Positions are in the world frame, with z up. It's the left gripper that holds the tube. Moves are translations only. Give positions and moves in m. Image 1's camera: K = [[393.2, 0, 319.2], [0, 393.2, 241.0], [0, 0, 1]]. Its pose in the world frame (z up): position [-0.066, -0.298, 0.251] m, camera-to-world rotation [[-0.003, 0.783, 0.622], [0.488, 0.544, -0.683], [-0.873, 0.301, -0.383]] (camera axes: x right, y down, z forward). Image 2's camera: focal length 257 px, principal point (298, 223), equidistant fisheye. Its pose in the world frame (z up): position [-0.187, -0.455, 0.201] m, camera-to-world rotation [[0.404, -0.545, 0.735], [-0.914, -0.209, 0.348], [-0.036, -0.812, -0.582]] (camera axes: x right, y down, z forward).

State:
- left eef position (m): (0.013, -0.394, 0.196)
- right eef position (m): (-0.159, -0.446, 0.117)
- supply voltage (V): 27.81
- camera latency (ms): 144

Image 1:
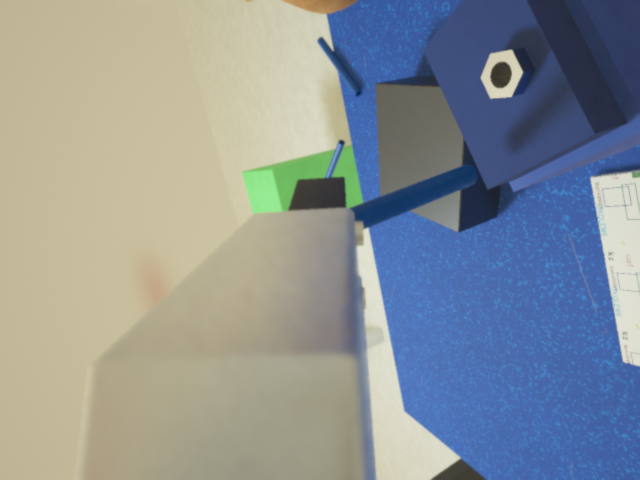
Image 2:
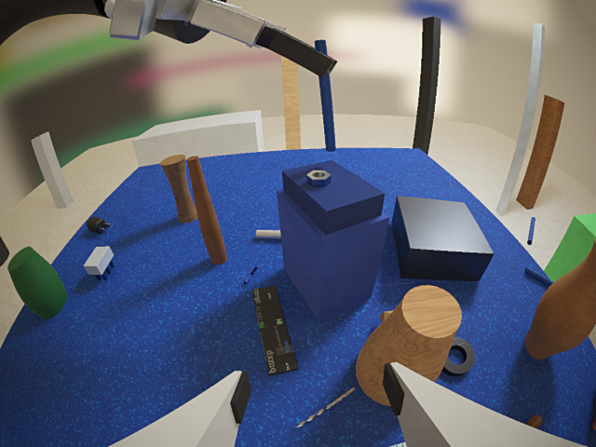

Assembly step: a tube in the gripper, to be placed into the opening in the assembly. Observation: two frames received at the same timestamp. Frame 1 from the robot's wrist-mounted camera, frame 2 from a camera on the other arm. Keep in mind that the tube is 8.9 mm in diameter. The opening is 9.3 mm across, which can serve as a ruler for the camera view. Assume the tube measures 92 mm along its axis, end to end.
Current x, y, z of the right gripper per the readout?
(-0.159, -0.446, 0.117)
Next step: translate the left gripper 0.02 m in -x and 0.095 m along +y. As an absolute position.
(-0.007, -0.299, 0.196)
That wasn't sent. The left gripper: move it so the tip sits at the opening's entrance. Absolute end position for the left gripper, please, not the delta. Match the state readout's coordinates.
(-0.025, -0.397, 0.189)
